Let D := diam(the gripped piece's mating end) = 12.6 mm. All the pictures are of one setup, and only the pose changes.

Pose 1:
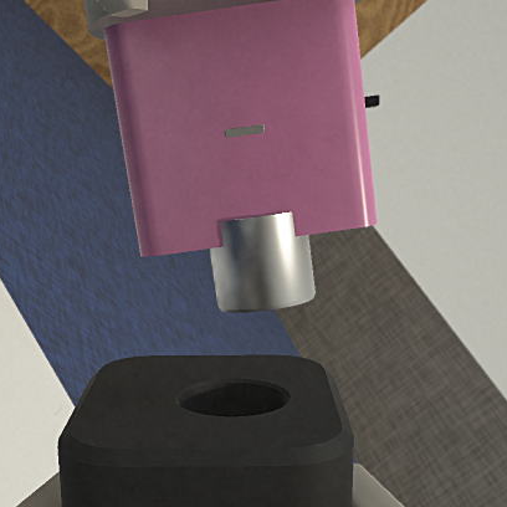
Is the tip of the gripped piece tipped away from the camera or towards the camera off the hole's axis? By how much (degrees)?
towards, 5°
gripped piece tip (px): (267, 303)
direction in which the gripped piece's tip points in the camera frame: [0.14, 0.97, 0.22]

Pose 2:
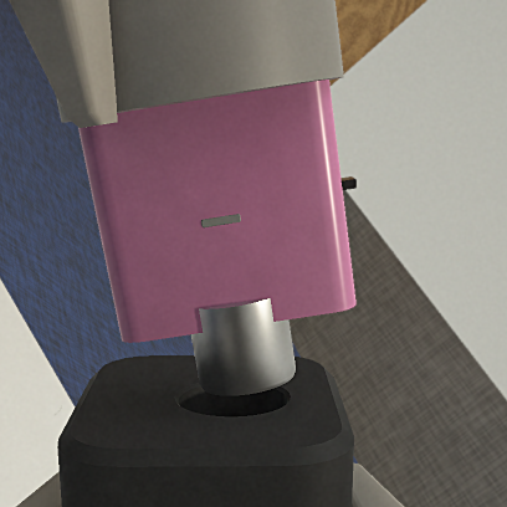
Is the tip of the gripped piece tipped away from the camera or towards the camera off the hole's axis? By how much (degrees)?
towards, 1°
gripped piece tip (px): (248, 379)
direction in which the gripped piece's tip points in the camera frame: [0.15, 0.94, 0.29]

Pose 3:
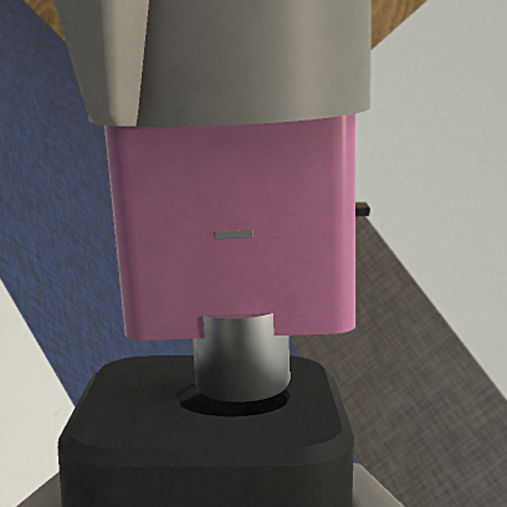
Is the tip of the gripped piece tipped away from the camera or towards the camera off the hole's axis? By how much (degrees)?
away, 3°
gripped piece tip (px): (243, 384)
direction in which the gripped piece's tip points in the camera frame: [0.04, 0.93, 0.36]

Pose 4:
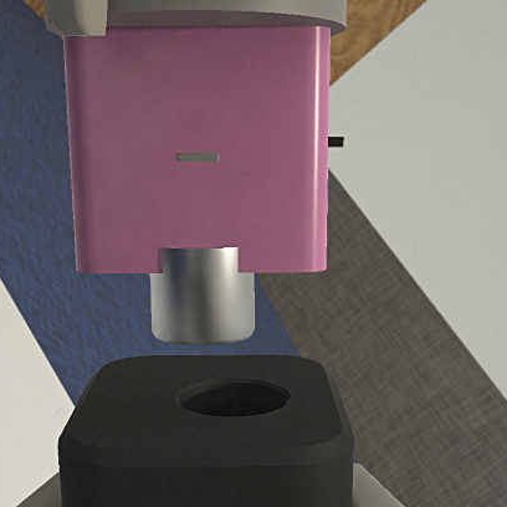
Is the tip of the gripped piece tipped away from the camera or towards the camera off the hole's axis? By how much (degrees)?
towards, 2°
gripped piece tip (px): (203, 333)
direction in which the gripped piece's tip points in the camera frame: [0.00, 0.96, 0.26]

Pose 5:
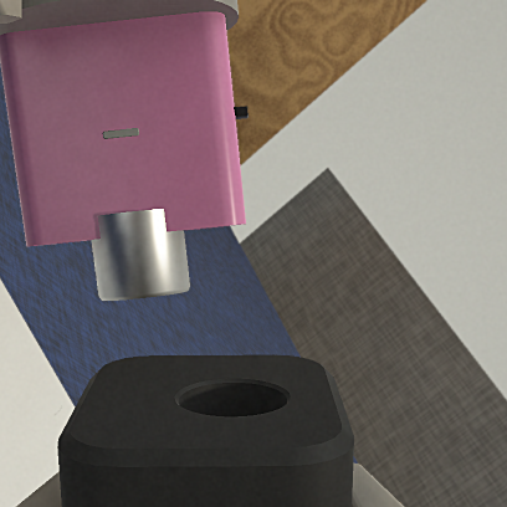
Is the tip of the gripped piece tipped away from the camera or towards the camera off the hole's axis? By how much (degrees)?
towards, 9°
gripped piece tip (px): (145, 295)
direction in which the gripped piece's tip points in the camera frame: [0.10, 0.98, 0.16]

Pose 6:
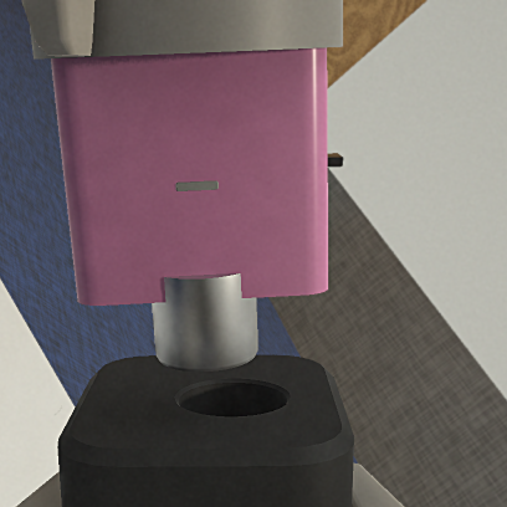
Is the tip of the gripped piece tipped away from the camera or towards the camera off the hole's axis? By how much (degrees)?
away, 3°
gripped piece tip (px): (207, 354)
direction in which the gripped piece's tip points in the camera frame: [0.04, 0.94, 0.35]

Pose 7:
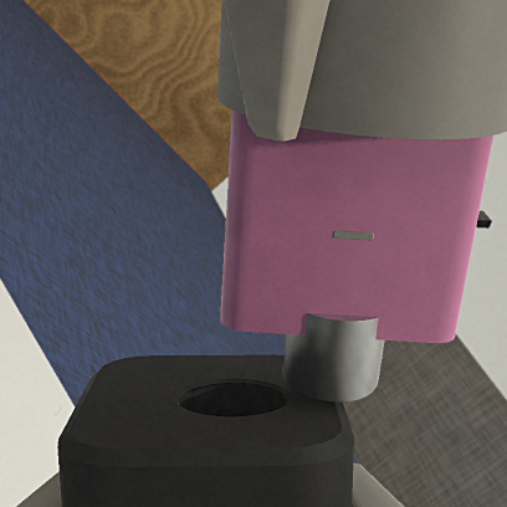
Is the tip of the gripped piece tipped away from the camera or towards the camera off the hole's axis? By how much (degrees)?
away, 9°
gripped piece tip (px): (329, 379)
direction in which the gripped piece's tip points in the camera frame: [-0.07, 0.89, 0.45]

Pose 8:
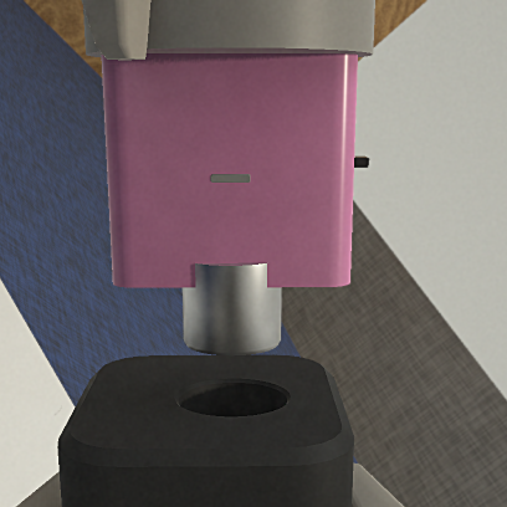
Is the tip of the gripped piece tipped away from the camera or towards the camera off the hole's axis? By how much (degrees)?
0°
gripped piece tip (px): (232, 342)
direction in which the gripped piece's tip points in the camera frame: [0.00, 0.95, 0.30]
